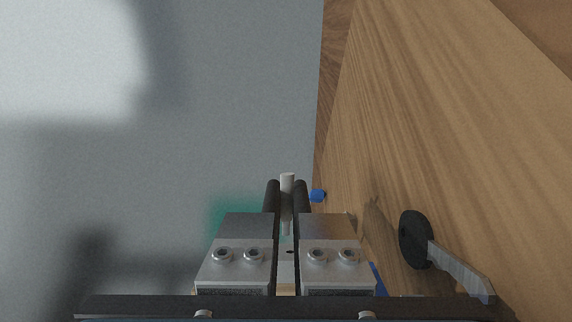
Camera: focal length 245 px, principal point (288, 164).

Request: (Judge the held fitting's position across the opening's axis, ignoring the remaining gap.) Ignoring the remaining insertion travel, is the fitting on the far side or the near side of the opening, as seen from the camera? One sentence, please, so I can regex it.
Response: It is on the far side.
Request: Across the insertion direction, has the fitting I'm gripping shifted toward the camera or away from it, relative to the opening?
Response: It has shifted away from the camera.
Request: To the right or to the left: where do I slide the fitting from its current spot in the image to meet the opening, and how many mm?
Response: To the right, 2.7 mm
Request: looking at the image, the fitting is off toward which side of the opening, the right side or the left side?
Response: the left side
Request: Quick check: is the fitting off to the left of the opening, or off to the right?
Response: It's off to the left.
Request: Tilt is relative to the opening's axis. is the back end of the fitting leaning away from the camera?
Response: no
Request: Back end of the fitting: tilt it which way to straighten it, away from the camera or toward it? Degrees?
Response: Away from the camera, 22°
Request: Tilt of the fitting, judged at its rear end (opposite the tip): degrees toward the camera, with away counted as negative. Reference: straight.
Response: 22°
